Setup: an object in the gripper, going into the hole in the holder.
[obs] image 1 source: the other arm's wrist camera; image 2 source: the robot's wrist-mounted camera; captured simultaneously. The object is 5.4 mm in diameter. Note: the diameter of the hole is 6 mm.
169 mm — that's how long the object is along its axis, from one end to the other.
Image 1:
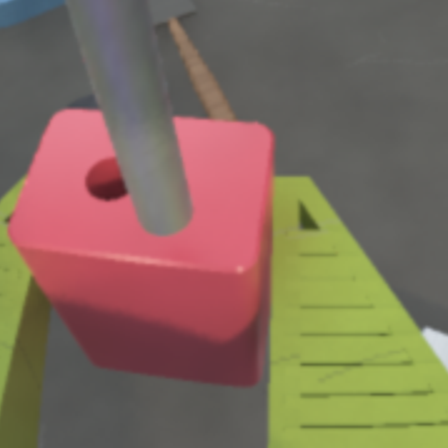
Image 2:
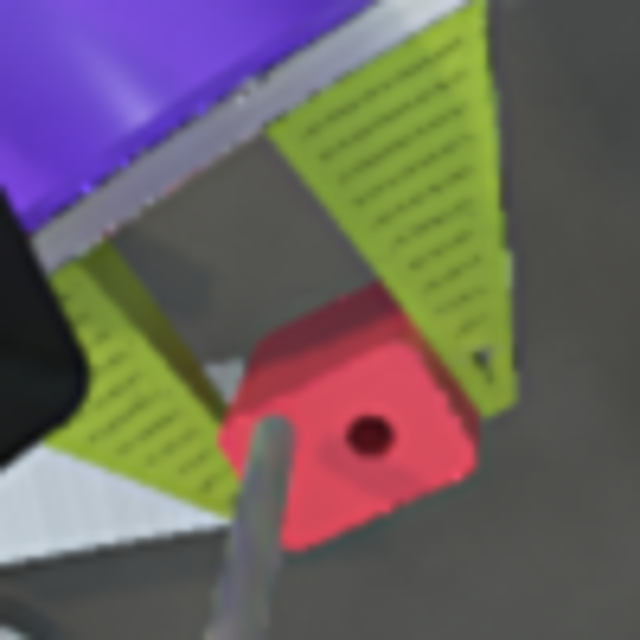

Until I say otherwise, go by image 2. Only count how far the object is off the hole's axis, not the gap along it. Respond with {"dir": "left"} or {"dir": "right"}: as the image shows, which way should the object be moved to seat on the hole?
{"dir": "right"}
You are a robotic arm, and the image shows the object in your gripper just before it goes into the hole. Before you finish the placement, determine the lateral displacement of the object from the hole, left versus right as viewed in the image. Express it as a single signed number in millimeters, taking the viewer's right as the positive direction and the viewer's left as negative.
-11 mm
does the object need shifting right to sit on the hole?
yes
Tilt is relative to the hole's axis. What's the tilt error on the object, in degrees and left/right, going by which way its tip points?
3° left
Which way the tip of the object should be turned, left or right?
It should be turned to the right.
